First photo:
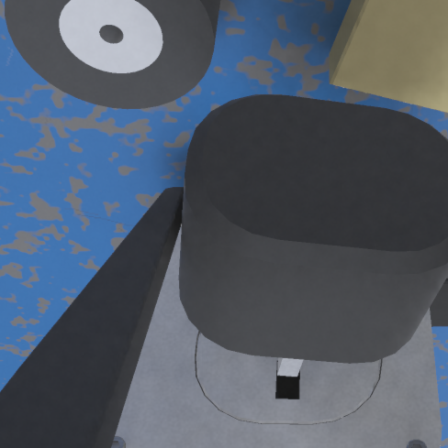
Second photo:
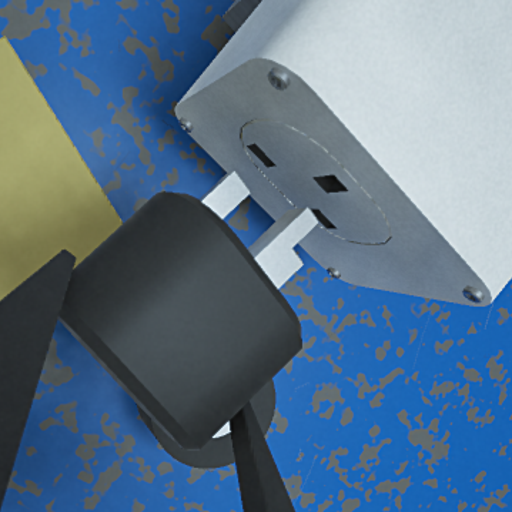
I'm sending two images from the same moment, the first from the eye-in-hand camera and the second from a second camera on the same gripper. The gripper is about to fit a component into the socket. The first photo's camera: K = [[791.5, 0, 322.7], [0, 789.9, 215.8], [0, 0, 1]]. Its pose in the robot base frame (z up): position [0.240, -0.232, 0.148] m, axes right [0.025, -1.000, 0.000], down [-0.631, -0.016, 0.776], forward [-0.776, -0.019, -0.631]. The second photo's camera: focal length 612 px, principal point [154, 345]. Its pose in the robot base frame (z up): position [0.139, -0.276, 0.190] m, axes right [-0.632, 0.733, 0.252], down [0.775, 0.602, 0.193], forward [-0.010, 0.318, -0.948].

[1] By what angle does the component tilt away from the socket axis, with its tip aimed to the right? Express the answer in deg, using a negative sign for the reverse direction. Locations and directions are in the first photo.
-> -9

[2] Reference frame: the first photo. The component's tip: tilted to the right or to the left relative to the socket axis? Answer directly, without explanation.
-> Left

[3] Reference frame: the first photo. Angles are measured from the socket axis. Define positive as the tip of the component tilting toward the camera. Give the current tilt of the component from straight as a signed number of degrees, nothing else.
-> -4
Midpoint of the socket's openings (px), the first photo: [289, 348]
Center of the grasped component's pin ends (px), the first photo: [288, 325]
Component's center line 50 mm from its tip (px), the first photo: [333, 179]
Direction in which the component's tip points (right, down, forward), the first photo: [-0.17, 0.58, 0.80]
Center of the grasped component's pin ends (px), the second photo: [287, 216]
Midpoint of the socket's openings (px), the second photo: [312, 186]
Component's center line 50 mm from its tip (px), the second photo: [124, 370]
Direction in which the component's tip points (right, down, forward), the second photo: [0.72, -0.69, 0.11]
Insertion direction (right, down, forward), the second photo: [0.63, -0.77, 0.01]
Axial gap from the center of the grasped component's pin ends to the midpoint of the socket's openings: 8.8 mm
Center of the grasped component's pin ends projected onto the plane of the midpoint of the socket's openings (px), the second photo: [311, 186]
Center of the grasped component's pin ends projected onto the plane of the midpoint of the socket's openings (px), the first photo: [289, 346]

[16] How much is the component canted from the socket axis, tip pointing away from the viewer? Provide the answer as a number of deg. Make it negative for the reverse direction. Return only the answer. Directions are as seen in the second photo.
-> +6

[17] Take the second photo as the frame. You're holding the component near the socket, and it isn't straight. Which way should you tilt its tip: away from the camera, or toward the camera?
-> toward
